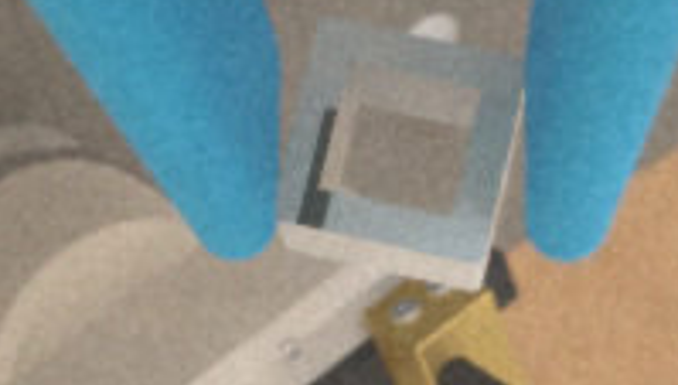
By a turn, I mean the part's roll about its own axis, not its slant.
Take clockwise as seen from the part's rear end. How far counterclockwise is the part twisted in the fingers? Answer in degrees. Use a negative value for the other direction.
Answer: -13
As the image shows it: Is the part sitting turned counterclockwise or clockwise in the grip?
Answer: Clockwise
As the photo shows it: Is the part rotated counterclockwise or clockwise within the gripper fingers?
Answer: Clockwise
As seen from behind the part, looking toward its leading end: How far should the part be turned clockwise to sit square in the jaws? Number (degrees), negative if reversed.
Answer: -13
